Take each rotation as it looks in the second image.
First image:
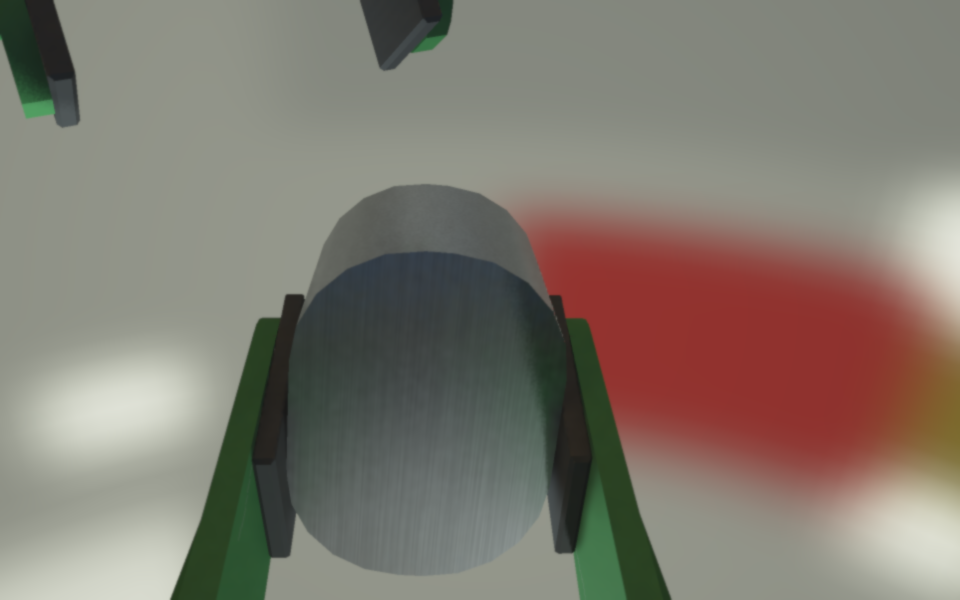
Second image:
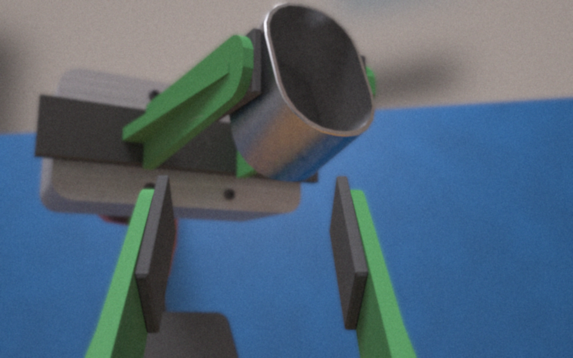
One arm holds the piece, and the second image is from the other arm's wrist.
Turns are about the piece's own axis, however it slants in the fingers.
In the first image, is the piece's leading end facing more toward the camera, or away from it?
away
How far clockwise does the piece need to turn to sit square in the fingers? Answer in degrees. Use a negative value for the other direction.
4
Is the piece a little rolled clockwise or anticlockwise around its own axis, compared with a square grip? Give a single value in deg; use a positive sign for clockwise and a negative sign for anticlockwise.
-4
